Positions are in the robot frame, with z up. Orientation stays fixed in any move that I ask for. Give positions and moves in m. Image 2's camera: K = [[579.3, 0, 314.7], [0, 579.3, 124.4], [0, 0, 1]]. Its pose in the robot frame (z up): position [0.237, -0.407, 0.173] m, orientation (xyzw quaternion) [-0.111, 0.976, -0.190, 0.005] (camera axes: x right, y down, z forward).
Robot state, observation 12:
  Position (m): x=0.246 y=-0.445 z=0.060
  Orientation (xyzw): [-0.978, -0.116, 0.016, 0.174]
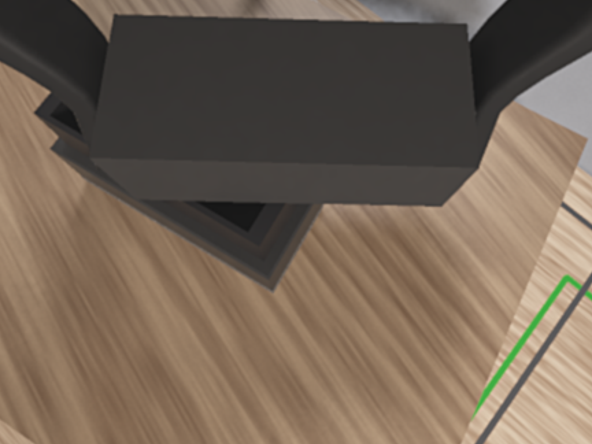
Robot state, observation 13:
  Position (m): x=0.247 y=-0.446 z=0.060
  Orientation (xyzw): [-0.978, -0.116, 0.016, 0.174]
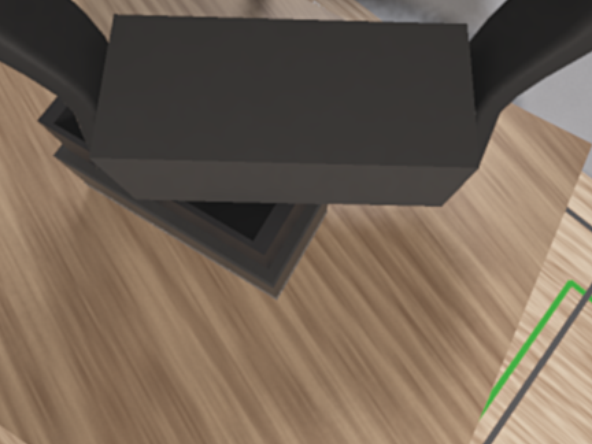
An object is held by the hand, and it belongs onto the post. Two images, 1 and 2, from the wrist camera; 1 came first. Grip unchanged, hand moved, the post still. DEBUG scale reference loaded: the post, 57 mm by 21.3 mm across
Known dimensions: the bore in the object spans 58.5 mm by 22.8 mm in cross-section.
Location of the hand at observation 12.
x=0.246 y=-0.445 z=0.060
